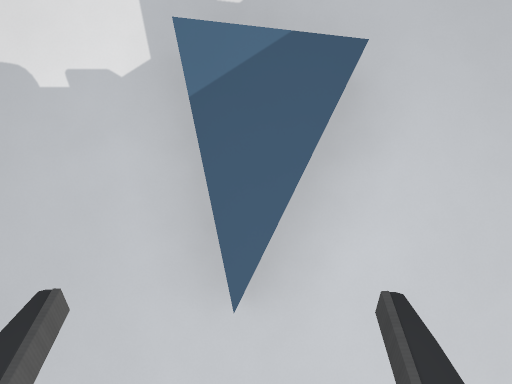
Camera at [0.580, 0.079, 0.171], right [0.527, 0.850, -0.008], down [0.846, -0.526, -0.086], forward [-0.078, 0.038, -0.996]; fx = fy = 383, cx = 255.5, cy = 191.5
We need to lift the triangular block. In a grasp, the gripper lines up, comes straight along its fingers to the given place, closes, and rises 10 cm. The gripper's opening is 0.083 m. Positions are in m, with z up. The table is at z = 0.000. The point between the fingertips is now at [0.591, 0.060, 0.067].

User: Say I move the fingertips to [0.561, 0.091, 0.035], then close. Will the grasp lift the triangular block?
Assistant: No.

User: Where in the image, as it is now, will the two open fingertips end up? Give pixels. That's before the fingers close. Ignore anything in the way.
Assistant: [144, 164] and [375, 165]

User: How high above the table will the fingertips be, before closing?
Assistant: 0.035 m

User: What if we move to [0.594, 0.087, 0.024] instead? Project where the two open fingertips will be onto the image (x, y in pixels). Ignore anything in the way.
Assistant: [186, 245] and [404, 247]

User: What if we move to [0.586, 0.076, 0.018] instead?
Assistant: [156, 243] and [365, 244]

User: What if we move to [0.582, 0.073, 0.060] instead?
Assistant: [100, 242] and [386, 244]

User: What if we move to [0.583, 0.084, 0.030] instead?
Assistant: [162, 225] and [388, 227]

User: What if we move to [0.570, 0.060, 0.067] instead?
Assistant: [28, 231] and [334, 233]
